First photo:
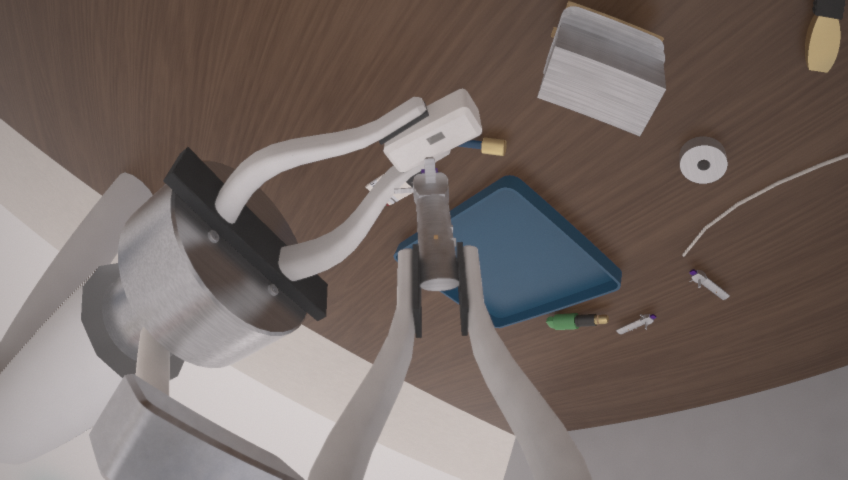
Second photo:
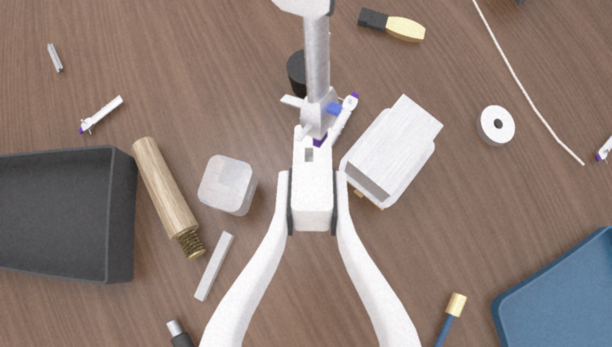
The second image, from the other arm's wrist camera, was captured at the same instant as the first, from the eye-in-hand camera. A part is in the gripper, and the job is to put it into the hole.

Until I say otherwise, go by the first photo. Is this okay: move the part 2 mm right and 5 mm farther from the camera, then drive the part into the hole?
Not yet. That move goes the wrong way. Tilt the part's rear end 3 deg left and 5 deg farther from the camera, pivoting on its tip. Turn it 28 deg counterclockwise, as seen from its rear end. Move the part 2 mm right and 5 mm closer to the camera. Then slide it straight in.
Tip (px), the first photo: [429, 171]
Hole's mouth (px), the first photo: [435, 138]
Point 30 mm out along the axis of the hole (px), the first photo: [436, 192]
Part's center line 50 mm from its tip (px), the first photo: [439, 277]
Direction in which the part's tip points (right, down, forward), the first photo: [-0.04, -0.61, 0.79]
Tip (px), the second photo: [320, 141]
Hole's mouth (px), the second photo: [308, 154]
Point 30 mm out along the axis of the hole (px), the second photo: [308, 82]
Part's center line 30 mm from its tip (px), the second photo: [317, 47]
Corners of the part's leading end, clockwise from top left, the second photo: [321, 134], [328, 136], [319, 148], [312, 146]
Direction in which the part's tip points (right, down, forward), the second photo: [0.05, 0.63, 0.77]
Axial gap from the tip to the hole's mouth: 12 mm
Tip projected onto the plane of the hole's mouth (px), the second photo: [319, 166]
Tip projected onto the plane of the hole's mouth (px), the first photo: [429, 151]
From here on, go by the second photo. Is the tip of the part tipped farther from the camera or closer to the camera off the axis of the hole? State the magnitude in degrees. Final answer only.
Closer, 5 deg
